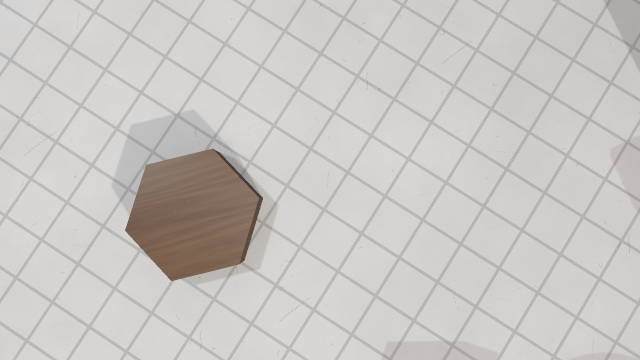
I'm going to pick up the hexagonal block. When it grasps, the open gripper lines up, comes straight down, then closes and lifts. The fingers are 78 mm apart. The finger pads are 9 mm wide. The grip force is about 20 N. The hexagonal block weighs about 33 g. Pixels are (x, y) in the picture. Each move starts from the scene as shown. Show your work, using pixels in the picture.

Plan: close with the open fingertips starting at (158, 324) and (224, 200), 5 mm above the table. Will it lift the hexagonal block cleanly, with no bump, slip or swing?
Way in: a finger hits the hexagonal block at (230, 195).
Answer: No.

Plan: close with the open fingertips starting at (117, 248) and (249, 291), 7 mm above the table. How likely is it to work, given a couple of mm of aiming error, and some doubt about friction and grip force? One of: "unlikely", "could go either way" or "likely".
Way in: clear.
The fingers overlap it by 8 mm from their tips.
They meet a corner or a slope.
That's too steep for friction to hold.
Answer: unlikely

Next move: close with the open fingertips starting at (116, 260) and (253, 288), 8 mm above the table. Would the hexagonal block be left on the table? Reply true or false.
Way in: clear.
The fingers overlap it by 7 mm from their tips.
They only catch its edge, so the first finger pushes it aside.
Answer: true

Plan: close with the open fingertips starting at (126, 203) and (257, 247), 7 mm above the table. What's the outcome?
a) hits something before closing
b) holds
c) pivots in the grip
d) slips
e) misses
Way in: clear.
The fingers overlap it by 8 mm from their tips.
Width at the pads: 64 mm
Once gripped, the pads press on it head-on.
Weight: about 33 g
Center of mass: (196, 213), 7 mm horizontally from the middle of where it's gripped
The pads can hold that.
Answer: b

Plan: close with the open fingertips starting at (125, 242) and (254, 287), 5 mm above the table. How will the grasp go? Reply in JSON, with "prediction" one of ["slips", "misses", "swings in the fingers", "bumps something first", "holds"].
Way in: clear.
The fingers overlap it by 11 mm from their tips.
They meet a corner or a slope.
That's too steep for friction to hold.
Answer: {"prediction": "slips"}
